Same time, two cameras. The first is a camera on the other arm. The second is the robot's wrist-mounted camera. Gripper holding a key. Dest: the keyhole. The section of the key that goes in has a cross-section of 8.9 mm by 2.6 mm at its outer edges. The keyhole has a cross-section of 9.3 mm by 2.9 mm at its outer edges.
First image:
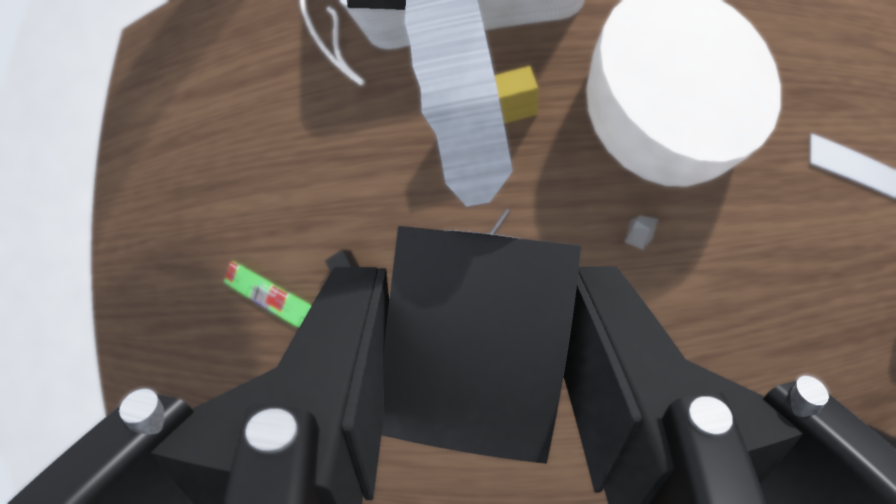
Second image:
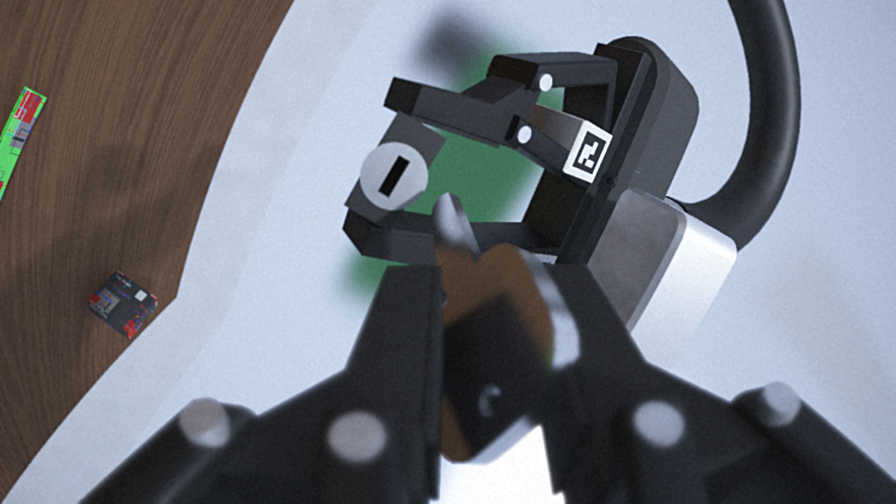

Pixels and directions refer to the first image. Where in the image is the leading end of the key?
x=478, y=203
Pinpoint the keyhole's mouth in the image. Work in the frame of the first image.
x=484, y=237
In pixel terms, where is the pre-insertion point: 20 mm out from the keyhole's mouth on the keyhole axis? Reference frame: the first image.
x=498, y=105
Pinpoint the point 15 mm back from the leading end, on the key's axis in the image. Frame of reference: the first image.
x=454, y=77
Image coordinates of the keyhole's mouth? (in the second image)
x=393, y=176
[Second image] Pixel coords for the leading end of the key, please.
x=440, y=204
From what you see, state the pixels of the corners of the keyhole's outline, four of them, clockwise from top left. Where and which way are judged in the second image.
x=398, y=154, x=410, y=161, x=388, y=197, x=377, y=191
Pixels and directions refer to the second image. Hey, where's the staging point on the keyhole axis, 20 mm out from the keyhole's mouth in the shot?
x=390, y=186
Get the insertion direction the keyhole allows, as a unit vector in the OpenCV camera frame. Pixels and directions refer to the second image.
[-0.09, -0.26, 0.96]
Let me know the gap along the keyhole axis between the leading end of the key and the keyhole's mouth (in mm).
3
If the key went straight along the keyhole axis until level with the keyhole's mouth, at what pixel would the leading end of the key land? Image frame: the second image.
x=439, y=202
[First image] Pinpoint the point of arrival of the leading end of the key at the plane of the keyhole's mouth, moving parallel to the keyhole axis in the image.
x=475, y=229
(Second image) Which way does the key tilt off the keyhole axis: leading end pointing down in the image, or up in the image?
up
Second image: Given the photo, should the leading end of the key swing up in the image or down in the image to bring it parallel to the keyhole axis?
down
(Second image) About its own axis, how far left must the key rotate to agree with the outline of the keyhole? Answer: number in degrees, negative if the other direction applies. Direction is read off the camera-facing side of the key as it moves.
-4
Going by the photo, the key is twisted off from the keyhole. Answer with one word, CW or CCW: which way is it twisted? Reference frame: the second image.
CCW
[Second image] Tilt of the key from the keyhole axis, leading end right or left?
left
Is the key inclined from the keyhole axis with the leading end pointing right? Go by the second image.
no
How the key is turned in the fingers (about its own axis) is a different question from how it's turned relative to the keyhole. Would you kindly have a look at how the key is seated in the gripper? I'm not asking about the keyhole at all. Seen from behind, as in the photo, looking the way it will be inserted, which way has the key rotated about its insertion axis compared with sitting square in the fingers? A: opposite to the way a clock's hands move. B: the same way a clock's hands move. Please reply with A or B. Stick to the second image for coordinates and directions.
B
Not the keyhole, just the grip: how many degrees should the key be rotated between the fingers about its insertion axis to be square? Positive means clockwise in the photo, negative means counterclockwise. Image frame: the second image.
-31°
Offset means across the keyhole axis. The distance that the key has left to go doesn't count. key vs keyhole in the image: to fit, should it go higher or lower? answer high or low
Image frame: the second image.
high
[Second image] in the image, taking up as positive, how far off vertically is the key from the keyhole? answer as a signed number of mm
-6 mm
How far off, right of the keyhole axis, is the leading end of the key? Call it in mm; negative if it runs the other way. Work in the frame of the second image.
10
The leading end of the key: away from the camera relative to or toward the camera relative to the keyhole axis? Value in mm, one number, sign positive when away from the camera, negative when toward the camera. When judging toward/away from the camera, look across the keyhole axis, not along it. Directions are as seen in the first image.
-12
